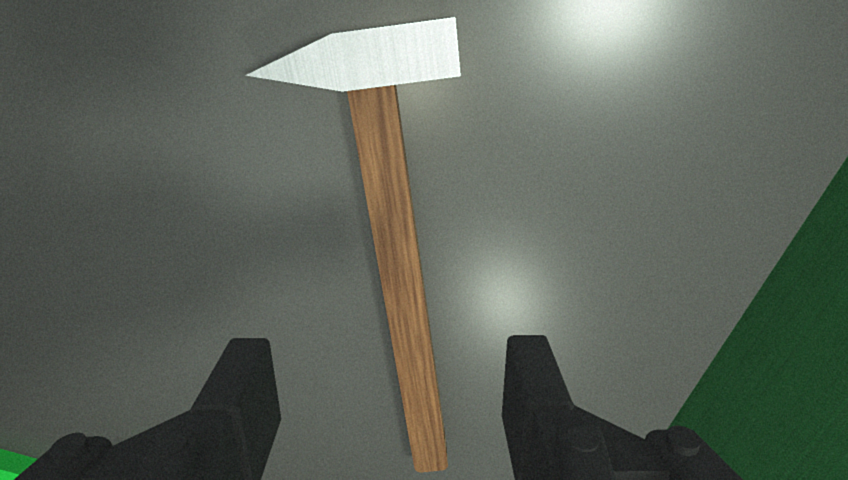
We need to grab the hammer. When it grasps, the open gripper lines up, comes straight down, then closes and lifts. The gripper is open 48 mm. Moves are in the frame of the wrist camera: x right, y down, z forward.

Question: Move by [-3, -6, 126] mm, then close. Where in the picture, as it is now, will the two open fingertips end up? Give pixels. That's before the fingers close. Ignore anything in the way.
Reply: [348, 292] and [453, 291]

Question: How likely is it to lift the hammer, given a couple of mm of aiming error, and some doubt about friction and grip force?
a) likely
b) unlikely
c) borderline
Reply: c

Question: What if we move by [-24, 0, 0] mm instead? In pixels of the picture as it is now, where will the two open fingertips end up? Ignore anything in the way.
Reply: [160, 380] and [388, 377]

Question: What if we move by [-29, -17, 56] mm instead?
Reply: [235, 278] and [385, 277]
